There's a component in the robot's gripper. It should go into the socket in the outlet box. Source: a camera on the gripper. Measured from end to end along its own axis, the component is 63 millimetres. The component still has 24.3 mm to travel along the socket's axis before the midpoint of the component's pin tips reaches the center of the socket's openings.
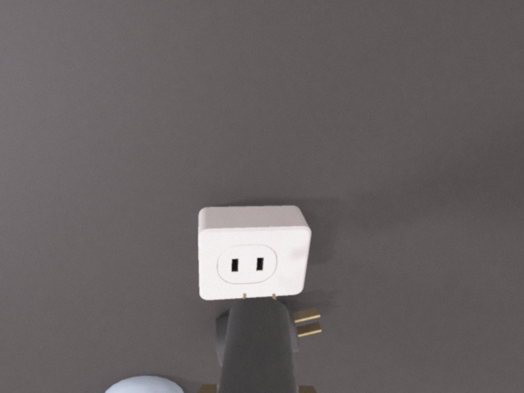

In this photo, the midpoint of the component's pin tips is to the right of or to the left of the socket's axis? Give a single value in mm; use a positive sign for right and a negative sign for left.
2.3
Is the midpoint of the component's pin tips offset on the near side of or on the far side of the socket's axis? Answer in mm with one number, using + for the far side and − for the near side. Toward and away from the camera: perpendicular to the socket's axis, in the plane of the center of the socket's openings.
0.5
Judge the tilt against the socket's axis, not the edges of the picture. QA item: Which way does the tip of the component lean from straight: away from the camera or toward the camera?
The tip leans 7° away from the camera.
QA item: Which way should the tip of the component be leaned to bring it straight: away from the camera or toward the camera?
The tip should be leaned 7° toward the camera.
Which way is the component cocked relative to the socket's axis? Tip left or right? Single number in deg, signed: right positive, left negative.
8
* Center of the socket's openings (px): [247, 264]
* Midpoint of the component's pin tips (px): [259, 298]
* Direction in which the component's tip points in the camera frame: [0.00, -0.35, 0.94]
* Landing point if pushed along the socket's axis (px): [252, 264]
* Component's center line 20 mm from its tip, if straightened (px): [266, 335]
